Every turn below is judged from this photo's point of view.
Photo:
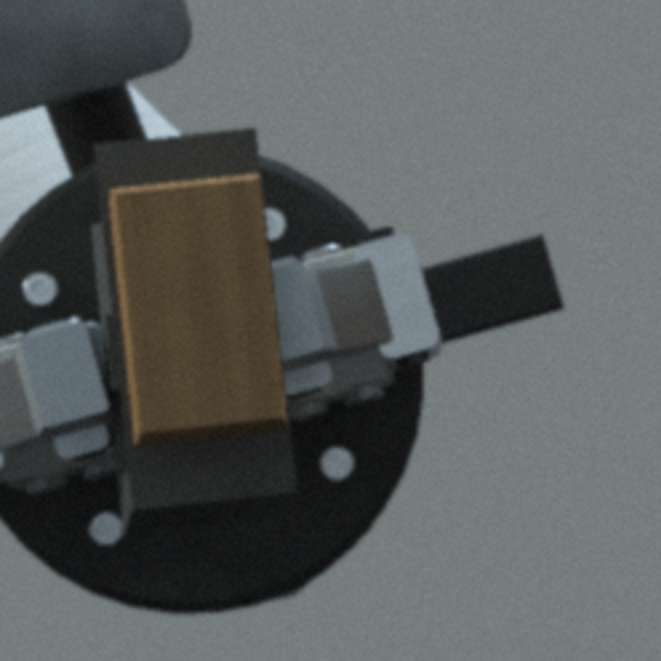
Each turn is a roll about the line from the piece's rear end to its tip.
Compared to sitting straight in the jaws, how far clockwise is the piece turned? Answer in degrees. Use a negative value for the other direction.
9
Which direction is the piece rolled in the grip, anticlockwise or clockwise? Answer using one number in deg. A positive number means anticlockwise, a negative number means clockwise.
-9
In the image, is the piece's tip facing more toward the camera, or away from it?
Toward
